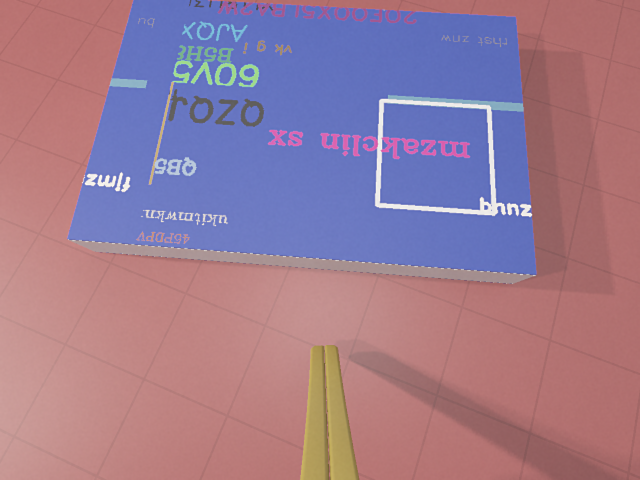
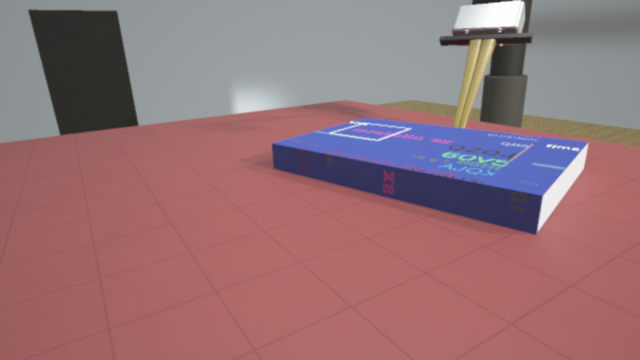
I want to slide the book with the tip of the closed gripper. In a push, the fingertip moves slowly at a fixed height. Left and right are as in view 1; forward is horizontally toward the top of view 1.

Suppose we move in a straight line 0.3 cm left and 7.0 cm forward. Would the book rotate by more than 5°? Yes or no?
No
